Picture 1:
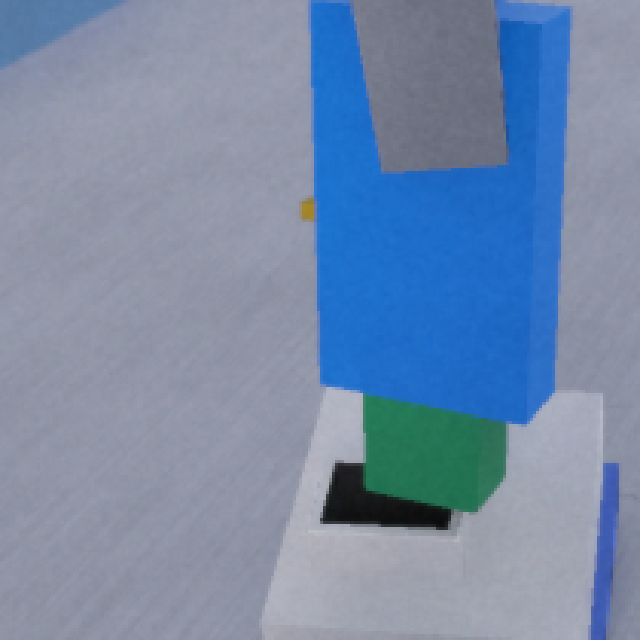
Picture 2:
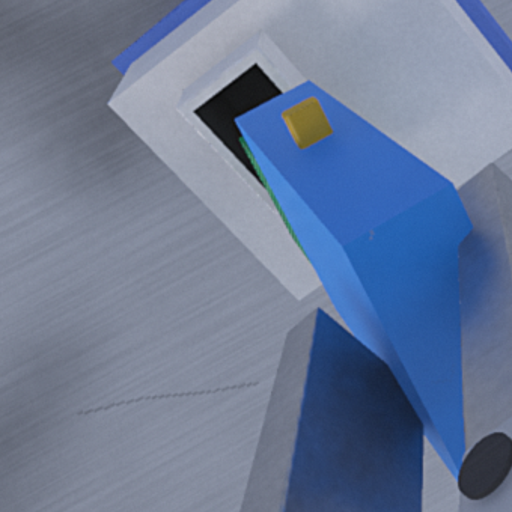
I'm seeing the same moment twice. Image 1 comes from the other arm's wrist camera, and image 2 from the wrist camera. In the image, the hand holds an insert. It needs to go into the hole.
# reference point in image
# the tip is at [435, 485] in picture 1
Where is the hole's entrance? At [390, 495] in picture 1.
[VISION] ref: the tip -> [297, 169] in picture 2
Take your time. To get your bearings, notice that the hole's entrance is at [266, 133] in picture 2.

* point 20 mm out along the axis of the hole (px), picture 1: [377, 404]
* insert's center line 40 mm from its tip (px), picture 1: [437, 245]
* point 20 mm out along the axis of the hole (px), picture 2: [256, 186]
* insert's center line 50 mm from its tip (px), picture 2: [390, 272]
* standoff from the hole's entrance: 2 mm
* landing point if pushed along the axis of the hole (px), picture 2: [297, 164]
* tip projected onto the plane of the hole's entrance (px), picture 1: [436, 495]

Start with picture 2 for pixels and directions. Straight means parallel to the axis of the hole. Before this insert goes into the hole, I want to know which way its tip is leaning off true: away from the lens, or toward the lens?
Away from the lens

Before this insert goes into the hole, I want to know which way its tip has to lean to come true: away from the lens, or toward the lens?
Toward the lens

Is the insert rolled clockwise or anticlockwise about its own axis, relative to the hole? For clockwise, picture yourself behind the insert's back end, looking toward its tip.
clockwise

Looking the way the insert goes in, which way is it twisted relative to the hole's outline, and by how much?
Clockwise, 14°

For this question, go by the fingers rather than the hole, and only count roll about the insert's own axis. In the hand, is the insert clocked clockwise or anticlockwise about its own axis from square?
clockwise

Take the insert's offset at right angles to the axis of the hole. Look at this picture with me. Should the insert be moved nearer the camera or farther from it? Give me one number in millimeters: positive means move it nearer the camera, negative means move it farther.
+5 mm

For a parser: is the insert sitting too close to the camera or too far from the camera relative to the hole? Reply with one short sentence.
It is too far from the camera.

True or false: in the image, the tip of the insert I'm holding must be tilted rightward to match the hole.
True

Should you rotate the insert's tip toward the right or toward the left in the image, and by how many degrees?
Toward the right, 14°

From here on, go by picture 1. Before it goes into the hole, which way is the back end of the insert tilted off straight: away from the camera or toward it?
The back end is tilted 17° away from the camera.
